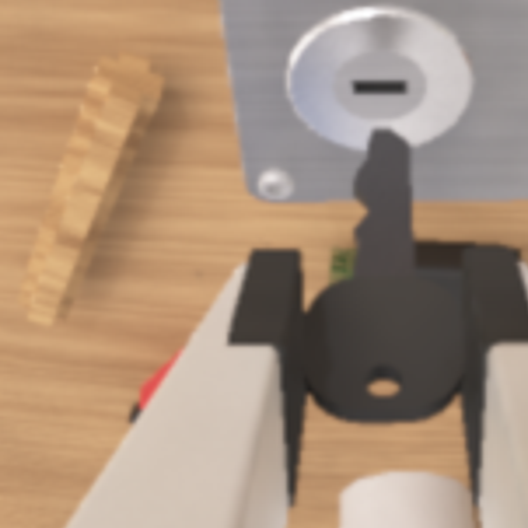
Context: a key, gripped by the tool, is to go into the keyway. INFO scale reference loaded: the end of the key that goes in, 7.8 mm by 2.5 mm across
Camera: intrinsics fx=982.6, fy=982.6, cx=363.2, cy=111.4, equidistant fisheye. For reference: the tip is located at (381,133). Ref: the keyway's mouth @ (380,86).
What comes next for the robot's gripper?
It's lined up and straight, so slide it straight in.
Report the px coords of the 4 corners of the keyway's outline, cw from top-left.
(352,79), (407,79), (407,93), (352,94)
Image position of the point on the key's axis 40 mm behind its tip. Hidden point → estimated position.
(383,382)
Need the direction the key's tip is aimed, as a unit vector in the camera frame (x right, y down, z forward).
[0.00, -0.68, 0.73]
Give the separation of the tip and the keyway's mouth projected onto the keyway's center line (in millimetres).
10 mm
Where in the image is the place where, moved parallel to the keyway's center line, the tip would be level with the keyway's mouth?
(380,86)
